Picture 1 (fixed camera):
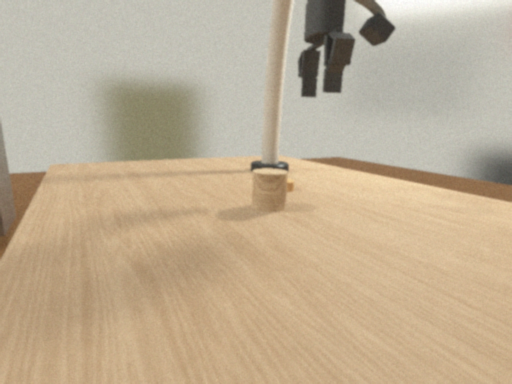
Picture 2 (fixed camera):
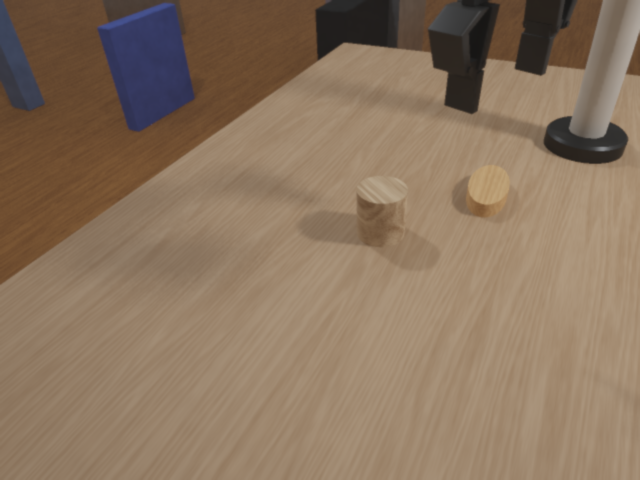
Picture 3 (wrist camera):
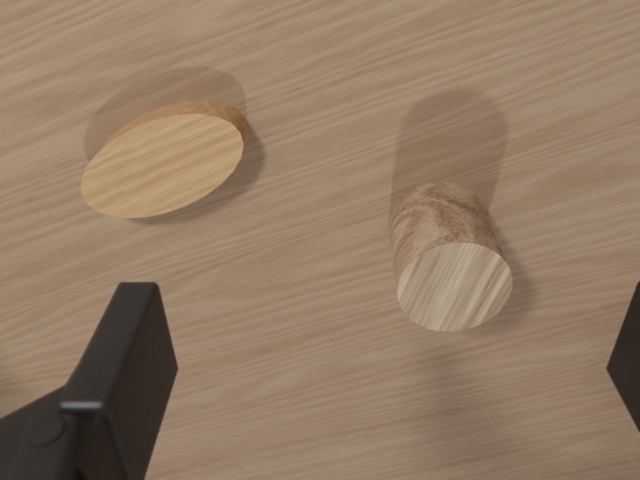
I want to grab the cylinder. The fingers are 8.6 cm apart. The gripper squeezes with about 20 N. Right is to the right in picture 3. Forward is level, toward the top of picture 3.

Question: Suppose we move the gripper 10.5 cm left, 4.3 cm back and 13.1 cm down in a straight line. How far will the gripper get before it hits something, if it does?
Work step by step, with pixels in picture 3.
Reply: Path of the gripper's tip: [391, 327] to [115, 186]
Height above the table: 15.4 cm to 2.3 cm
Nothing is in the way.
Answer: All the way
